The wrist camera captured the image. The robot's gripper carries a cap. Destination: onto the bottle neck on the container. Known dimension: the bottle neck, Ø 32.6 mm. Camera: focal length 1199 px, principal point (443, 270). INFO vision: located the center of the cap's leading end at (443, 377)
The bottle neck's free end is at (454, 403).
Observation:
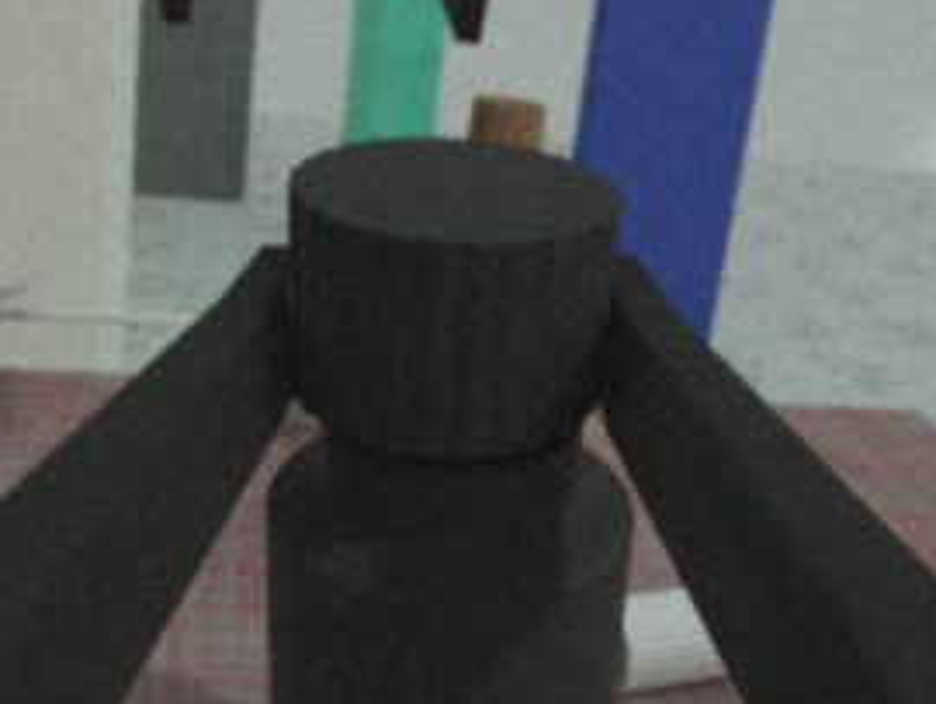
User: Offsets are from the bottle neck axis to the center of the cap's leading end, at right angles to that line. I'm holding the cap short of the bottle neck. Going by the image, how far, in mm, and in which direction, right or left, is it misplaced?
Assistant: 1.6 mm, left

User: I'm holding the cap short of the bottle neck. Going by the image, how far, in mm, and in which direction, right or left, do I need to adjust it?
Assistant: 1.6 mm, right

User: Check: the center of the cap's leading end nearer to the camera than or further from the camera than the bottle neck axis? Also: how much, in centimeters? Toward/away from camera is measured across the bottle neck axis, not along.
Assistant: nearer, 0.16 cm

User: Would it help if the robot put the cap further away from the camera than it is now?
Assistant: Yes

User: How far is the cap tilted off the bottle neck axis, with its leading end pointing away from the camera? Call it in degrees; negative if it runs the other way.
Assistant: 1

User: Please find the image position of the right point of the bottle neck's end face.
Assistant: (578, 409)

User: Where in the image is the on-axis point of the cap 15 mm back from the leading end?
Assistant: (450, 265)

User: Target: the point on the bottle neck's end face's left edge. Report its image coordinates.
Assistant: (330, 398)

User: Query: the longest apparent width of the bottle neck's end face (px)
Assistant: 248 px

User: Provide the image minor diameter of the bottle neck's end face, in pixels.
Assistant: 115 px

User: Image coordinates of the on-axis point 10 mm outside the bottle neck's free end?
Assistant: (457, 331)

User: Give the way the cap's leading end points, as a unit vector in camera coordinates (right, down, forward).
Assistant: [-0.06, 0.92, 0.38]

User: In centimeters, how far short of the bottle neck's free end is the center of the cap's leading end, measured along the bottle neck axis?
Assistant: 0.44 cm

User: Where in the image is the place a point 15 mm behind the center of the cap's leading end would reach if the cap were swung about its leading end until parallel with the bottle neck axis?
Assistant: (447, 263)

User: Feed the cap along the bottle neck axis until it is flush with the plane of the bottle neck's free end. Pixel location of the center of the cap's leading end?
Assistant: (441, 409)
